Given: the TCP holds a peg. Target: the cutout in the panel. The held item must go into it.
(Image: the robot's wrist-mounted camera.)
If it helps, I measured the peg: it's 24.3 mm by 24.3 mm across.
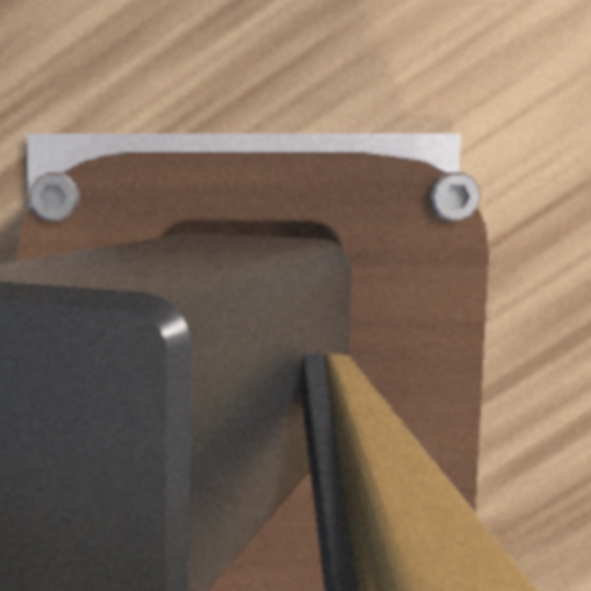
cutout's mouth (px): (247, 312)
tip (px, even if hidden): (252, 335)
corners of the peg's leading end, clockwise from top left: (171, 241), (344, 249), (339, 434), (170, 411)
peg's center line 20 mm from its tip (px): (187, 369)
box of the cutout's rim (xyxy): [155, 222, 341, 400]
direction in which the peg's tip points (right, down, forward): [0.40, -0.10, 0.91]
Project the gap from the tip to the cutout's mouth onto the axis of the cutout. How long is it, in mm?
Can't tell exactly when looking along the axis: probably 14 to 27 mm. A side view would help.
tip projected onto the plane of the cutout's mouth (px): (243, 305)
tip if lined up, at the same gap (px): (256, 343)
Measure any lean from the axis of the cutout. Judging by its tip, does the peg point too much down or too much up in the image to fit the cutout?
down
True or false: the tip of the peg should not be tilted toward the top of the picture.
False
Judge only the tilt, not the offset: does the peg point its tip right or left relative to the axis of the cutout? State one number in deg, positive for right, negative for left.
23
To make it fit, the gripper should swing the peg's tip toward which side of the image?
Left
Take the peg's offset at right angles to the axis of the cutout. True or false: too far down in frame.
False
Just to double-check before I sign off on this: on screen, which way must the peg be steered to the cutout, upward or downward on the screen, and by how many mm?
Downward, 1.1 mm
